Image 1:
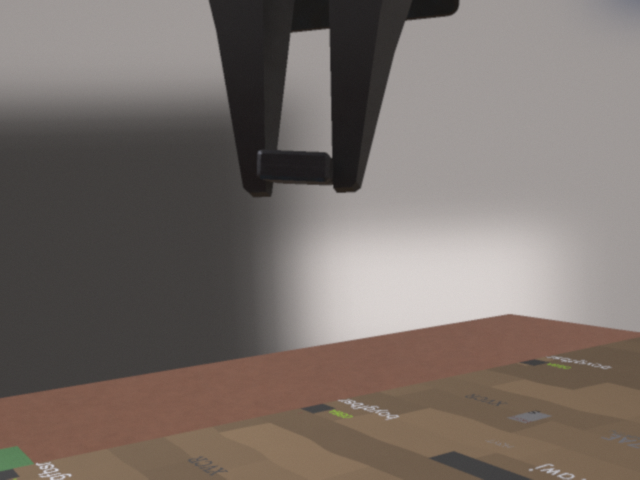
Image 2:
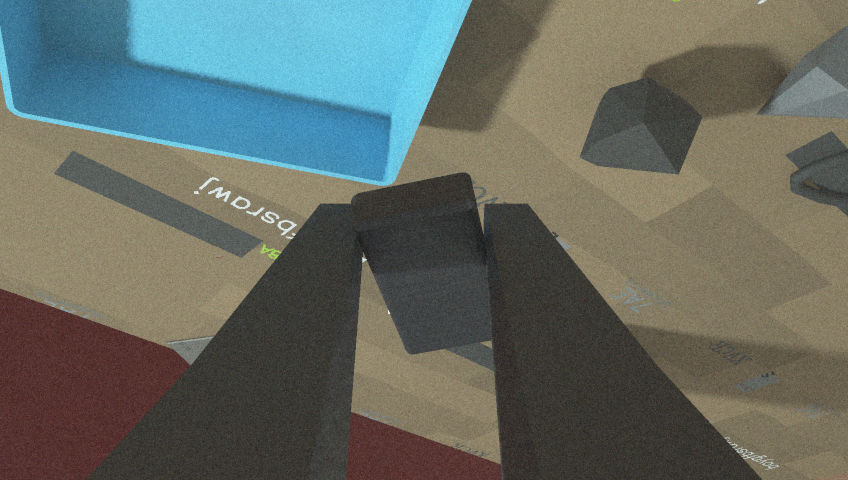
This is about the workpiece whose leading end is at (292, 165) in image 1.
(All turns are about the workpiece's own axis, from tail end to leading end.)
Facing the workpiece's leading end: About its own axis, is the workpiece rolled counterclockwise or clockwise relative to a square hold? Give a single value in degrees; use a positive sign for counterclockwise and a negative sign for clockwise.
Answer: -5

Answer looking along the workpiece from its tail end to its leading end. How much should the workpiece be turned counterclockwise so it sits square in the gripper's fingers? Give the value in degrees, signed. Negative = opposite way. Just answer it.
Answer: -5

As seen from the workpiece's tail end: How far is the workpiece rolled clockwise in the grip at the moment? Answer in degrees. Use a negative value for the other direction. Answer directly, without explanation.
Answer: -5

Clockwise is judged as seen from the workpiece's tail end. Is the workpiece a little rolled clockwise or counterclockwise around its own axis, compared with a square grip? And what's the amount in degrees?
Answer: 5° counterclockwise
